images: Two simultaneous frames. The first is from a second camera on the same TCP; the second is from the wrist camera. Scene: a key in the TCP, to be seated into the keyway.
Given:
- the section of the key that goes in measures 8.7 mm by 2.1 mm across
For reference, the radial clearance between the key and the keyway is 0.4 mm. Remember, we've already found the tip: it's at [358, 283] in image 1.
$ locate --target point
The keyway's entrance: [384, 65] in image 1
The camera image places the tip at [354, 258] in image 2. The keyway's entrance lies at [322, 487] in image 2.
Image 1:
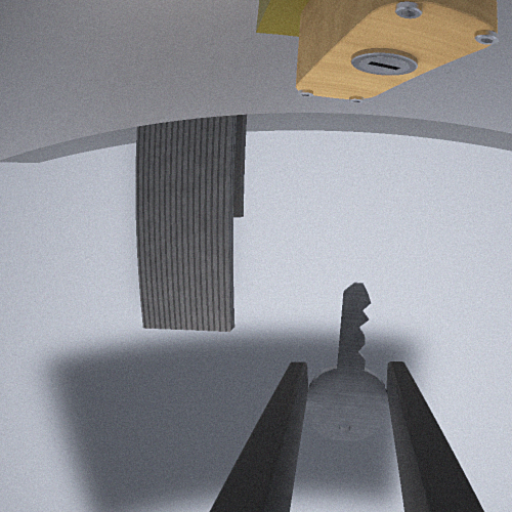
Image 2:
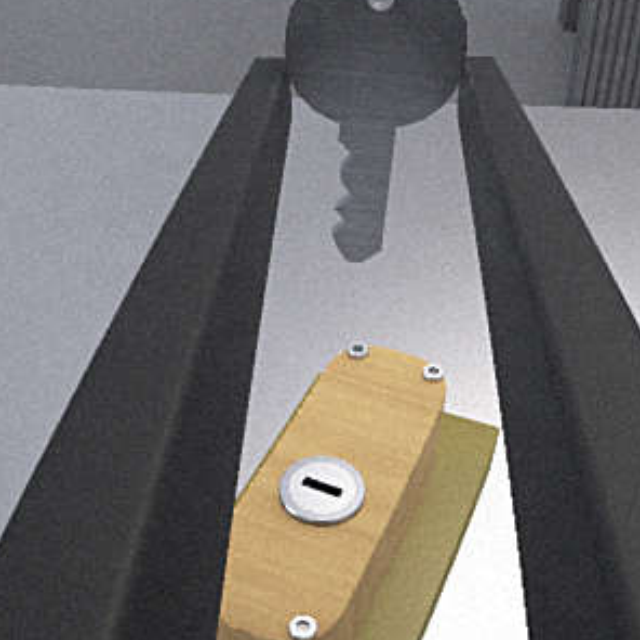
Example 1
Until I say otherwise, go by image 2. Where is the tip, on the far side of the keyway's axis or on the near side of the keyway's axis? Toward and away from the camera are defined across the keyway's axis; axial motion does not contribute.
near side
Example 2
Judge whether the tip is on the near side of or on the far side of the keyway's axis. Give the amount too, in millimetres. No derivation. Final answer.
1.8 mm to the near side
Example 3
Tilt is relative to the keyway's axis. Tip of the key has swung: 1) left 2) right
1
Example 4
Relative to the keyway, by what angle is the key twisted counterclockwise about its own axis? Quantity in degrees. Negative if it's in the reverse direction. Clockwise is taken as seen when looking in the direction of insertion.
21
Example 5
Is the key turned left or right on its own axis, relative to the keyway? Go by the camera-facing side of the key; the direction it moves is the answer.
right
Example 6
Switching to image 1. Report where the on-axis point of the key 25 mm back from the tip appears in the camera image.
[351, 361]
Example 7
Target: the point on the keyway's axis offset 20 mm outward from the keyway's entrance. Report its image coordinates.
[381, 127]
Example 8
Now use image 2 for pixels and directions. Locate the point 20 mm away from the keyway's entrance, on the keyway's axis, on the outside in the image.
[324, 430]
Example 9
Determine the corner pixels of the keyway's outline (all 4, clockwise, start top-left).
[305, 475], [344, 489], [339, 498], [300, 484]
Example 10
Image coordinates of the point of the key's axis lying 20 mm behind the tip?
[364, 159]
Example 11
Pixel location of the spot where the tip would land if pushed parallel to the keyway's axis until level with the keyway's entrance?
[339, 494]
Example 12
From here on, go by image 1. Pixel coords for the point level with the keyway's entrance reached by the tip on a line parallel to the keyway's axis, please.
[371, 62]
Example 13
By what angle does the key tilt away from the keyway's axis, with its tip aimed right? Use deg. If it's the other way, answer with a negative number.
2
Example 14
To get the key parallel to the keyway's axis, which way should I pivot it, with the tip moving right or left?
left
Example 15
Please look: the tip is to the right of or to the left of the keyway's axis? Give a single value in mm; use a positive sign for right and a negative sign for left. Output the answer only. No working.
-3.9
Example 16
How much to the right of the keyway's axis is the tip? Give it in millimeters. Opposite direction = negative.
-3.9
